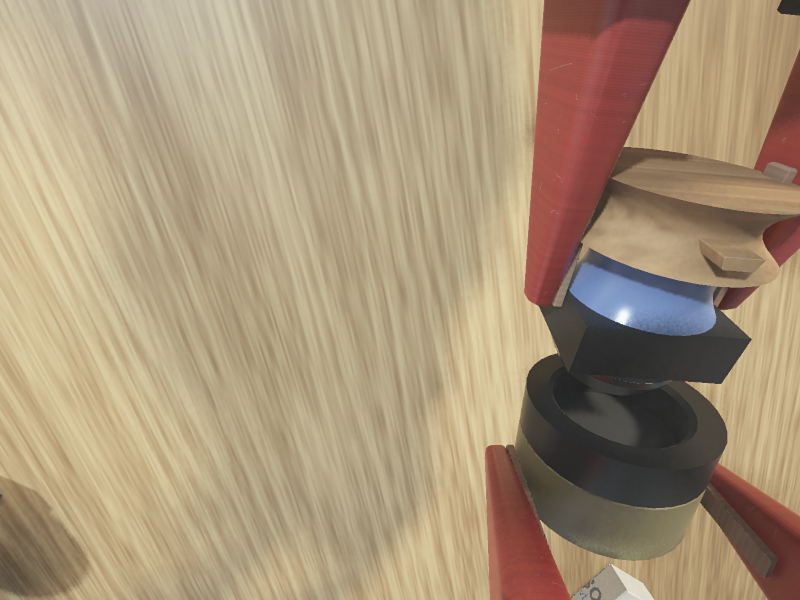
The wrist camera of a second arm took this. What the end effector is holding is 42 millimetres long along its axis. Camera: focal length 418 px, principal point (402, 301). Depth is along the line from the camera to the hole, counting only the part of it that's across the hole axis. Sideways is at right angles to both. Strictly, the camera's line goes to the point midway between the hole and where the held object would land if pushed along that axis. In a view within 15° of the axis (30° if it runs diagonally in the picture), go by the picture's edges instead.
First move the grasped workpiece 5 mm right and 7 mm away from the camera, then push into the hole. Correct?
No. That move goes the wrong way. Swing the grasped workpiece's rear end 7° left and 5° away from the camera, pivoting on its tip. Shift the grasped workpiece 5 mm right and 7 mm towards the camera. Then push it straight in.
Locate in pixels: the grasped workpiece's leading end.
(603, 364)
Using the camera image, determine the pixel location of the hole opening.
(618, 398)
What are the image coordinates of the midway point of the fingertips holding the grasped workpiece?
(629, 303)
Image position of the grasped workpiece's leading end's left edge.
(560, 347)
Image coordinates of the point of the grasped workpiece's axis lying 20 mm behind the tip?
(638, 286)
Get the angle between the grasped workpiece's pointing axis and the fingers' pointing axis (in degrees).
0
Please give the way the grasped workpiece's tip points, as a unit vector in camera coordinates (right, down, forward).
[-0.08, 0.83, 0.55]
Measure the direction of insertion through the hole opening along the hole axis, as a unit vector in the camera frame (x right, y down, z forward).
[-0.02, 0.90, 0.43]
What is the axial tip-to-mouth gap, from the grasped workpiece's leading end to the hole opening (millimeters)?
3
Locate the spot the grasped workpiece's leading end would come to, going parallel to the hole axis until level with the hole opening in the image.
(600, 374)
